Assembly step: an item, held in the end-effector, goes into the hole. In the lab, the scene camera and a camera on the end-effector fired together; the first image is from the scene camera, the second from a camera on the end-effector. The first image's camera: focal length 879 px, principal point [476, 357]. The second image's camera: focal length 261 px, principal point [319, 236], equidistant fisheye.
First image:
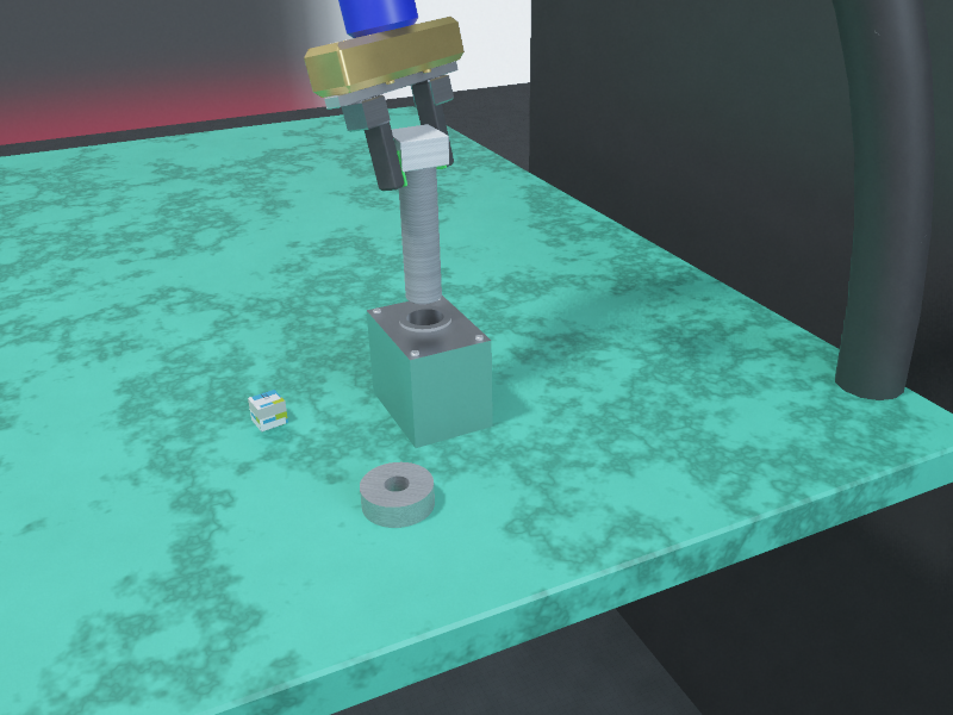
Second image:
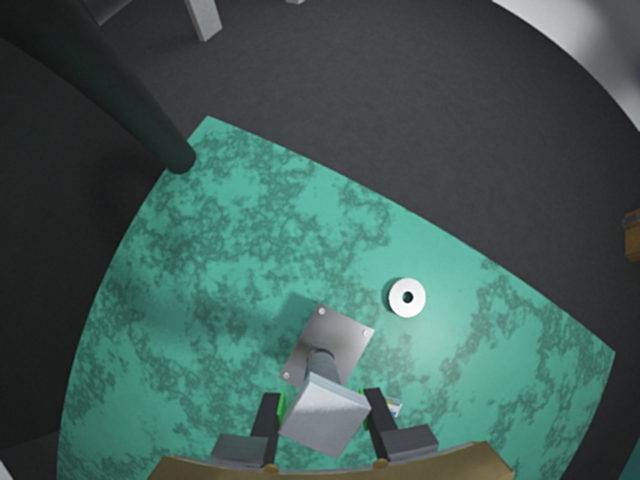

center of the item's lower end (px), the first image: [423, 297]
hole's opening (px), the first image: [425, 317]
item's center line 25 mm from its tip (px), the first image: [421, 260]
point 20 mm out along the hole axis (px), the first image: [423, 288]
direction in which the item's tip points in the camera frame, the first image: [0.02, 0.87, 0.49]
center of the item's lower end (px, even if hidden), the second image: [320, 365]
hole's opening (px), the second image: [320, 361]
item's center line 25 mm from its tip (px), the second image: [321, 373]
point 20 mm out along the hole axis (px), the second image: [320, 367]
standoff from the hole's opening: 14.1 mm
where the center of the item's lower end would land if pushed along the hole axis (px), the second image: [320, 361]
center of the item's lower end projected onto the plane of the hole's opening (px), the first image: [425, 317]
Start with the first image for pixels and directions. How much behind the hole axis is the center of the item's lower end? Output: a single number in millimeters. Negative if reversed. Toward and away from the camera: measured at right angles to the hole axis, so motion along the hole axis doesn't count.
-0.1
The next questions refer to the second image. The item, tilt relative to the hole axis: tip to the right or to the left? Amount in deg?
0 degrees
